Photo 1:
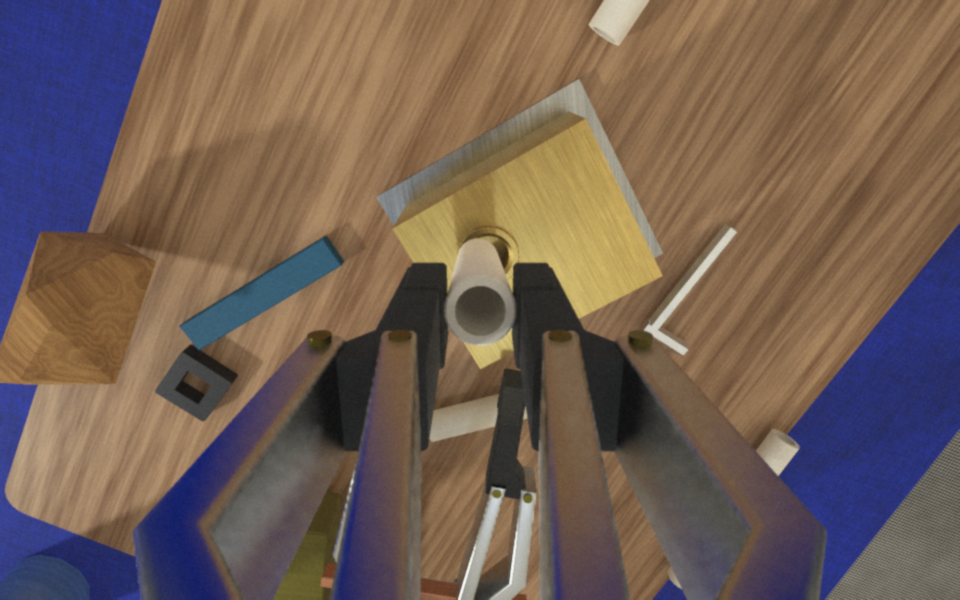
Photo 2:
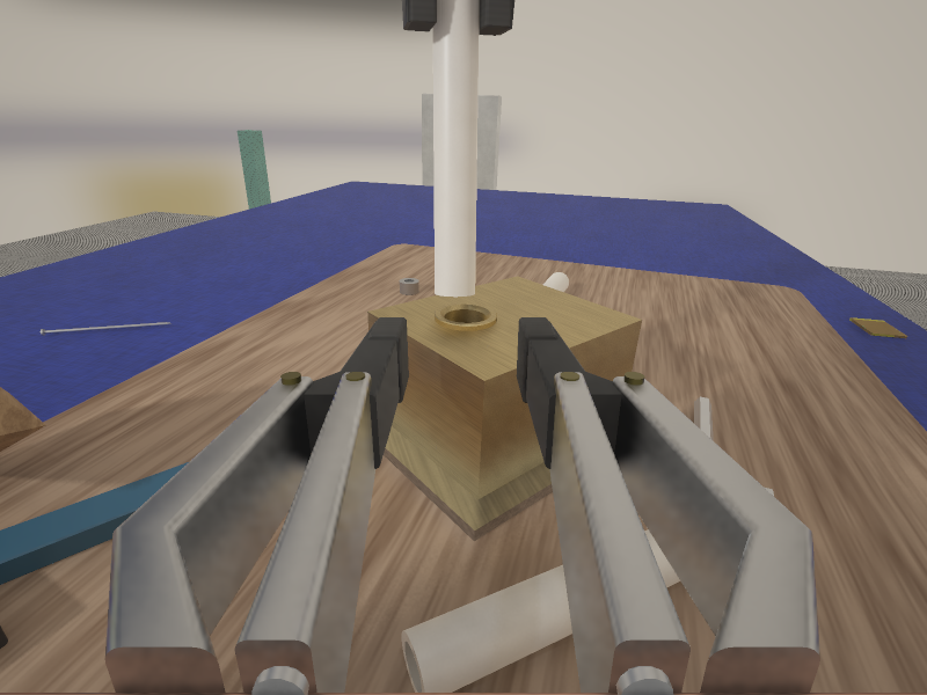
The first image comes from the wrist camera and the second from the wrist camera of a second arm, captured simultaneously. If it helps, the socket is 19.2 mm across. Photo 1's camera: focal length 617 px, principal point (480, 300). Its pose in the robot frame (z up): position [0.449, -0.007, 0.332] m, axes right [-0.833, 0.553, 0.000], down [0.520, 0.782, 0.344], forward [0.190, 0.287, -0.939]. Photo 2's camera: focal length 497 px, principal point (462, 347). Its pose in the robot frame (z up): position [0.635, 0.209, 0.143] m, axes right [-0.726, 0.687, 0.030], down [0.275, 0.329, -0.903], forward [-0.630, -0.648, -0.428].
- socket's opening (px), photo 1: (488, 257)
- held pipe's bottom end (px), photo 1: (477, 258)
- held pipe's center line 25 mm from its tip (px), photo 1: (478, 265)
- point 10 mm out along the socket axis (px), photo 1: (488, 264)
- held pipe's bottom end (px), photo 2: (454, 293)
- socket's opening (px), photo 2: (465, 313)
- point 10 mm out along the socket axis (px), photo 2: (466, 292)
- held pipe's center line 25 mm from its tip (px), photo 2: (455, 235)
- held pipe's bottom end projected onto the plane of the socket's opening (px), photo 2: (454, 311)
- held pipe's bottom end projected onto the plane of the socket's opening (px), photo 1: (477, 253)
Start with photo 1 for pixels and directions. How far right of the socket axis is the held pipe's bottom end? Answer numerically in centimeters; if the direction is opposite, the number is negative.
-0.5
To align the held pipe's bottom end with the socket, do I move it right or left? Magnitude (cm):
0.5 cm right
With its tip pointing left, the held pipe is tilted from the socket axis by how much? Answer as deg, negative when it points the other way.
0.7
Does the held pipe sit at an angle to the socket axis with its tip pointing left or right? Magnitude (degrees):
0.7° left
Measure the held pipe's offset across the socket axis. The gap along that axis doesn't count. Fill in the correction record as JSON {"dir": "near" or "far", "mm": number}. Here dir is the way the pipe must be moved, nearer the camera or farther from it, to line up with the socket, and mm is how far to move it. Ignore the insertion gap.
{"dir": "far", "mm": 2}
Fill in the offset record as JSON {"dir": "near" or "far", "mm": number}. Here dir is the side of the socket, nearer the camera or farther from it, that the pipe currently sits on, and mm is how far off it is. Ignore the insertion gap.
{"dir": "near", "mm": 2}
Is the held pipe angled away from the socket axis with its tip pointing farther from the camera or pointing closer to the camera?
farther
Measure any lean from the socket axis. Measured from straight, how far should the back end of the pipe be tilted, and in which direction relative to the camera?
10.2°, away from the camera
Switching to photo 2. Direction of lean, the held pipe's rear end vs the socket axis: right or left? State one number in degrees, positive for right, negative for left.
-1.3
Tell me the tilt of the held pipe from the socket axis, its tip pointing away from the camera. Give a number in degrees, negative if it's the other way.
-10.1
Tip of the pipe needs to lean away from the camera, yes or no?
Yes
